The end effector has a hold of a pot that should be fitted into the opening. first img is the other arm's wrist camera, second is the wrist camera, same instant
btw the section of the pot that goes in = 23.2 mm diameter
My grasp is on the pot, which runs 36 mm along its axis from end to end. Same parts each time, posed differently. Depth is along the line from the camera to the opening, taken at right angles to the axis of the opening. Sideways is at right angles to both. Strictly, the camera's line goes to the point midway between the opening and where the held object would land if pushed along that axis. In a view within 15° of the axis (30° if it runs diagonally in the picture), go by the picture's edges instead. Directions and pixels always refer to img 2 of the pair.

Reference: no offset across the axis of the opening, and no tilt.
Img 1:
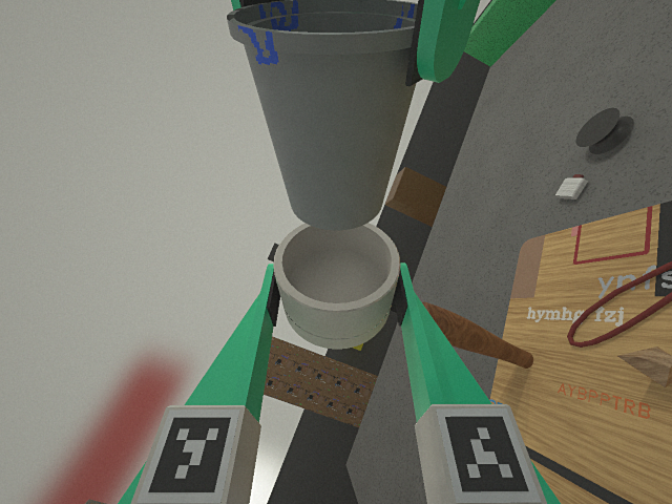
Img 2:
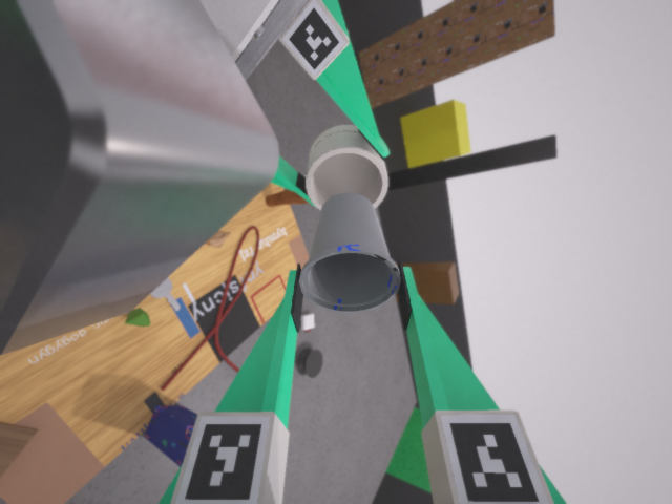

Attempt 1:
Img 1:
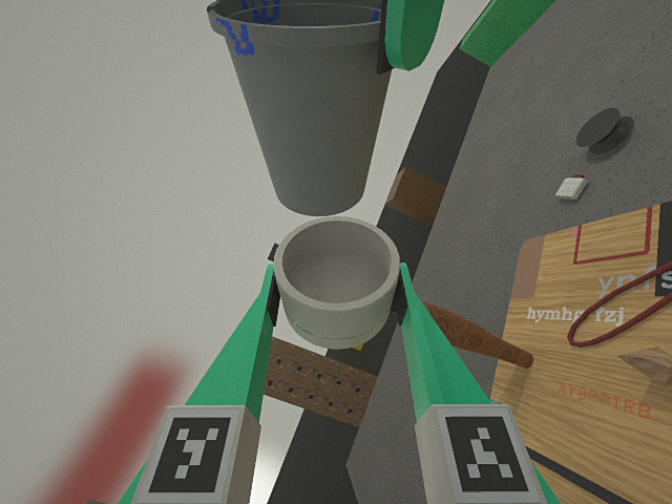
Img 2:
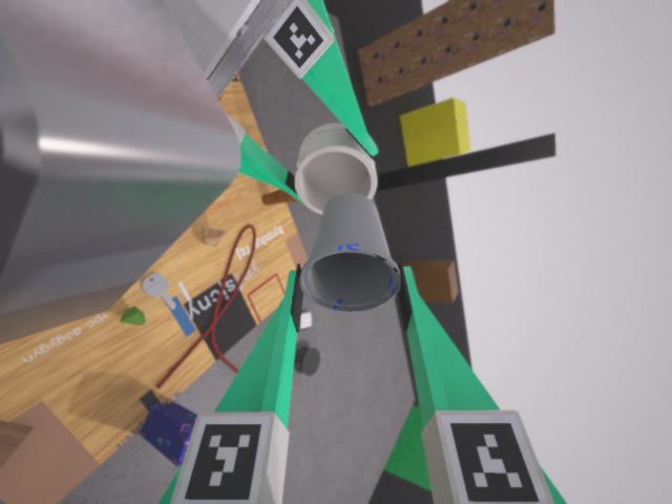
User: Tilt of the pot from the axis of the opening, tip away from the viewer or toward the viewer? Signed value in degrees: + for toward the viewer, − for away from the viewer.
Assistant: -1
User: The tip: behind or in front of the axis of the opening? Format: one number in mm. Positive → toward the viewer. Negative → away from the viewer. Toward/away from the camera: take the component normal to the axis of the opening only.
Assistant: -1
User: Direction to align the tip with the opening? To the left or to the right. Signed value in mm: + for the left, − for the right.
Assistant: +6
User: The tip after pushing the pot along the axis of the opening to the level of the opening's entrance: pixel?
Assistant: [348, 186]
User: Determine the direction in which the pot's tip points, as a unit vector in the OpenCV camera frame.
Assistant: [0.03, -0.71, 0.70]

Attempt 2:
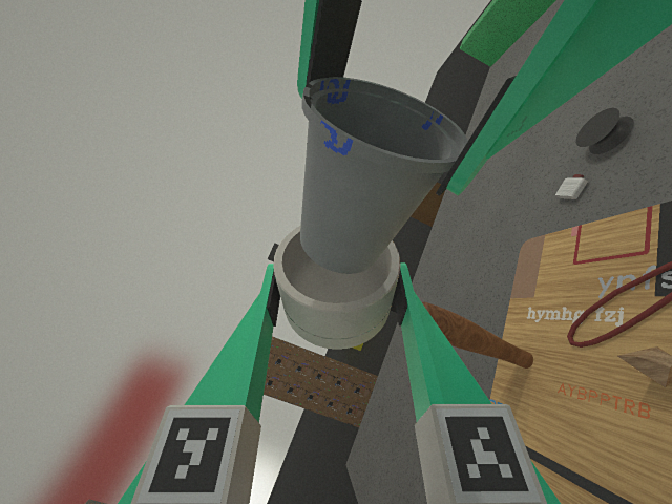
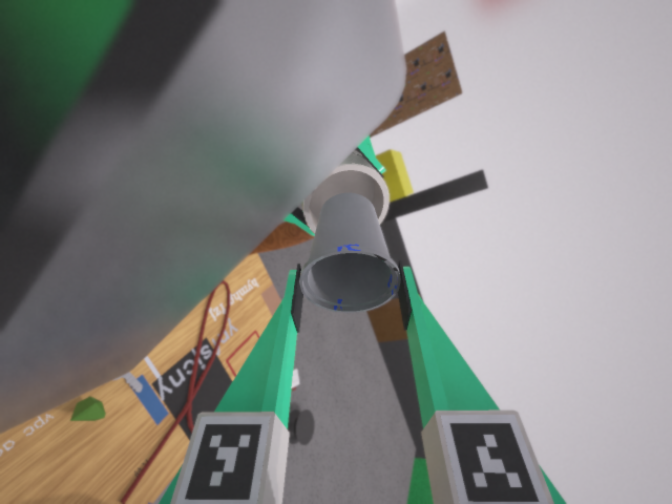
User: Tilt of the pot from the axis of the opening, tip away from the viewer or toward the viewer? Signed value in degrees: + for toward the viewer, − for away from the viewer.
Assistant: +5
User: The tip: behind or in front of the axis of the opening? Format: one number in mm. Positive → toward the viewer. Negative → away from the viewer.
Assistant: +1
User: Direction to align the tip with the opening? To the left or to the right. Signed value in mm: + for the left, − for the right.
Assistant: -1
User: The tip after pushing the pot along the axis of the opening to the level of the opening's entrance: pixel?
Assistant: [343, 207]
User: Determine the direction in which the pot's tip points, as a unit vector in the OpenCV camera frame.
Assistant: [0.01, -0.72, 0.69]

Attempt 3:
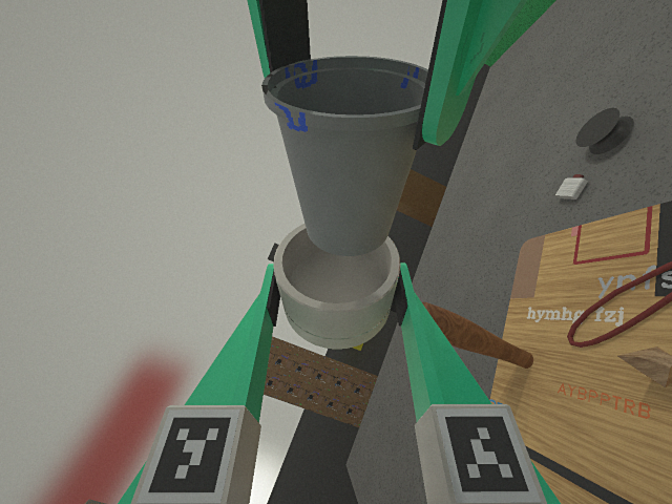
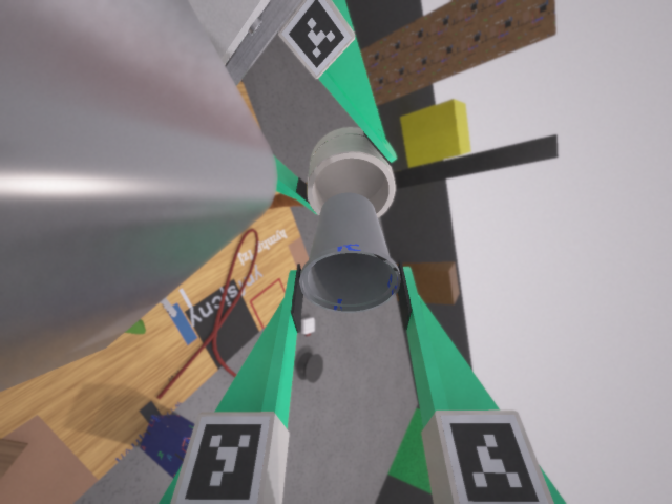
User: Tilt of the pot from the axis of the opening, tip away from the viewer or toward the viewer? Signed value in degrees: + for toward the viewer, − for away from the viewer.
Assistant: 0
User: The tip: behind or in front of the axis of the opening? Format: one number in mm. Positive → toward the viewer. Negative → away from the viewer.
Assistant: -3
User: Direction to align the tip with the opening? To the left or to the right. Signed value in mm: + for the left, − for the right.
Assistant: -2
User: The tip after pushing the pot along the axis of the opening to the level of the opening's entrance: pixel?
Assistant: [347, 199]
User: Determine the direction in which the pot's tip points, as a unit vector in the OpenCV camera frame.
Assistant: [0.01, -0.72, 0.69]

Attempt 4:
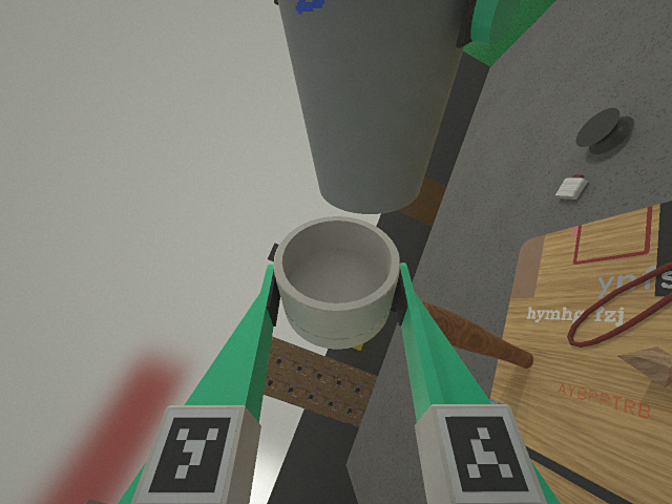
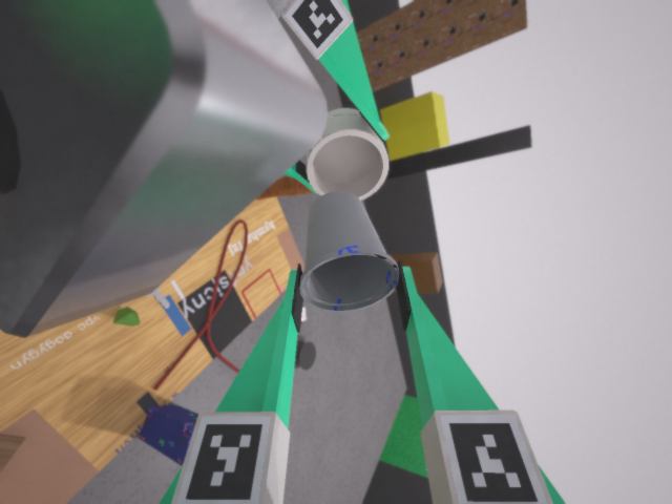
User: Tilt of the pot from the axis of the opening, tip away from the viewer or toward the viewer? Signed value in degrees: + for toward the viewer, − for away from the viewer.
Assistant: +2
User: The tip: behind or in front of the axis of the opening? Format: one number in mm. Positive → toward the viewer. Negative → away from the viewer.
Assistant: -3
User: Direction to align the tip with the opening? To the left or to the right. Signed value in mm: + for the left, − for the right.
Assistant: -7
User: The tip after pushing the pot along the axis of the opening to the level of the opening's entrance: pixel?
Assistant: [332, 177]
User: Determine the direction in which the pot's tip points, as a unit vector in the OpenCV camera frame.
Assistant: [-0.13, -0.74, 0.66]

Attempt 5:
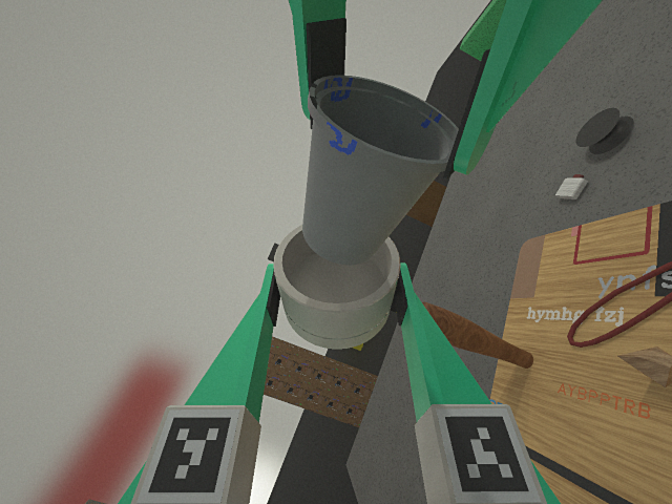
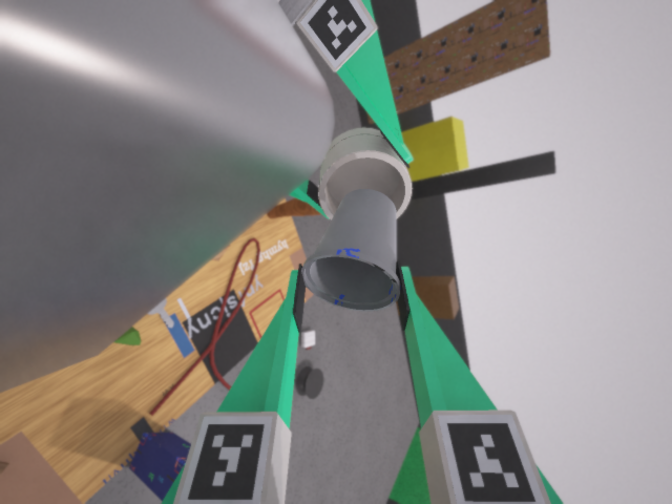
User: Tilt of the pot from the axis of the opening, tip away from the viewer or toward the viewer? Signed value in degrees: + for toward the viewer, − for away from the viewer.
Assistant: +6
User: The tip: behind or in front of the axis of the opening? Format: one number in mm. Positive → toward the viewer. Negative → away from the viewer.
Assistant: -3
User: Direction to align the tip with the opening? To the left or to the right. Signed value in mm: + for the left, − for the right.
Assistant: 0
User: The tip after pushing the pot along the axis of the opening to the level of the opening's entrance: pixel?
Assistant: [366, 201]
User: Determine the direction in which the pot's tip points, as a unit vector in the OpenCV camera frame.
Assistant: [0.24, -0.77, 0.59]
